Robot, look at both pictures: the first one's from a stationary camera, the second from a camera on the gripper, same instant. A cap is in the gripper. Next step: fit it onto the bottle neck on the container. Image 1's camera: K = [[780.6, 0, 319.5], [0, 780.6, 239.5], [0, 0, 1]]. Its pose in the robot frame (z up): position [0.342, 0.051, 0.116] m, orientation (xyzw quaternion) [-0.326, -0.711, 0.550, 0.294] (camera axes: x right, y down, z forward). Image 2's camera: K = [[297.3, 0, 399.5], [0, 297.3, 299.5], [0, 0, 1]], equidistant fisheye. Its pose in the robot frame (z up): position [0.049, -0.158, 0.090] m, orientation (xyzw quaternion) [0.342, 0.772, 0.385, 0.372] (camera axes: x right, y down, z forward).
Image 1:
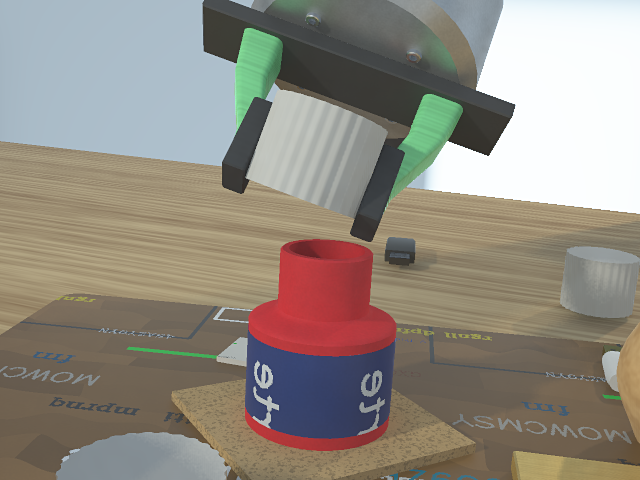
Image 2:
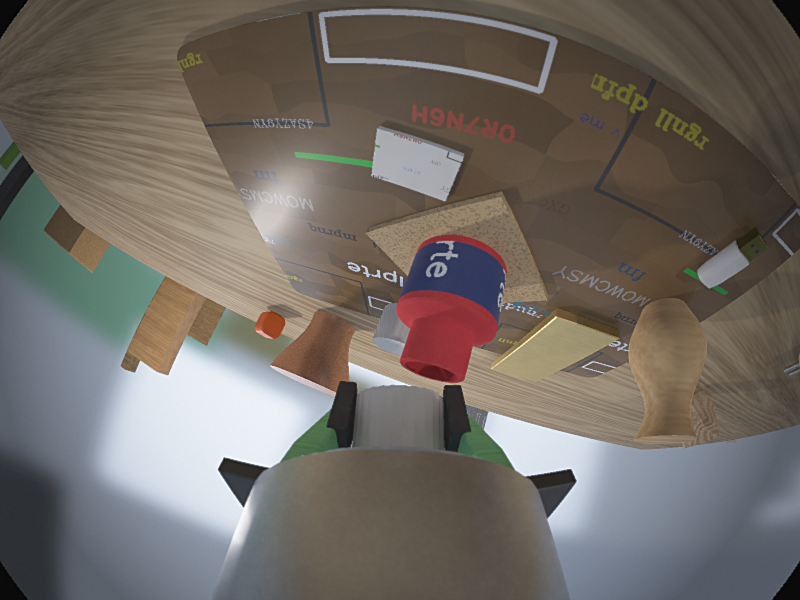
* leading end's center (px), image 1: [300, 198]
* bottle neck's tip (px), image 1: [327, 249]
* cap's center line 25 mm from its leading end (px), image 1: [329, 121]
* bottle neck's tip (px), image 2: [431, 372]
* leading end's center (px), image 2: [399, 400]
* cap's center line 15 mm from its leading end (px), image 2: [398, 435]
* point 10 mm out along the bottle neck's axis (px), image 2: [424, 394]
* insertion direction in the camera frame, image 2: [0.31, -0.85, 0.43]
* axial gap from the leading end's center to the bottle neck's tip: 15.5 mm
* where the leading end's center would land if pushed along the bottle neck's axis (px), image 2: [410, 366]
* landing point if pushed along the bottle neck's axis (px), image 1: [297, 247]
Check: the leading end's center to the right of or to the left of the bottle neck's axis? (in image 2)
left
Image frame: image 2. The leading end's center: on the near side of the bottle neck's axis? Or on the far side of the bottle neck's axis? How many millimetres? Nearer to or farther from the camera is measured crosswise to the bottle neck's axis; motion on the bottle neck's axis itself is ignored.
far side, 1.0 mm
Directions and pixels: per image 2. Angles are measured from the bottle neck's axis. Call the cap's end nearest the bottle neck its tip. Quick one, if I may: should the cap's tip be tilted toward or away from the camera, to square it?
Toward
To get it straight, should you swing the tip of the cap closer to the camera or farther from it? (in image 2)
closer
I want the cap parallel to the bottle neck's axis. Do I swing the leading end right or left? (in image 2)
right
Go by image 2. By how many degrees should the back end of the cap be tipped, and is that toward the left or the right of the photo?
16°, toward the left.
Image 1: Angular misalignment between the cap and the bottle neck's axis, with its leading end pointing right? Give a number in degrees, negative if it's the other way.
-17
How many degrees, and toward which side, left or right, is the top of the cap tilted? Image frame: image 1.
17 degrees, right
